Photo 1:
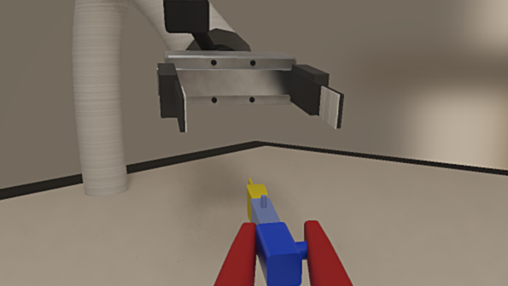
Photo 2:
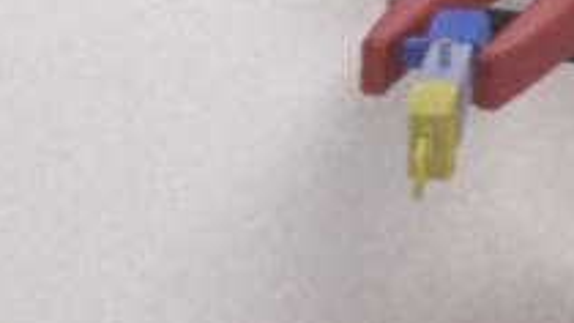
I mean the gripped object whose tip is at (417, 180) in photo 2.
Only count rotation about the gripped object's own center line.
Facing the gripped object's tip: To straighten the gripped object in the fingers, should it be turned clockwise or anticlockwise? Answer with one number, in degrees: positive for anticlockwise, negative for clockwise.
-2
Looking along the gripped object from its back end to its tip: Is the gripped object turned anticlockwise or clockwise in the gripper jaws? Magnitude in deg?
clockwise, 2°
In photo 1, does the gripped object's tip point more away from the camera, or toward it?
away
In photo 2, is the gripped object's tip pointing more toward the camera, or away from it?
toward
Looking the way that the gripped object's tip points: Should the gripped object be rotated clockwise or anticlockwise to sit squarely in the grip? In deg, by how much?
anticlockwise, 2°
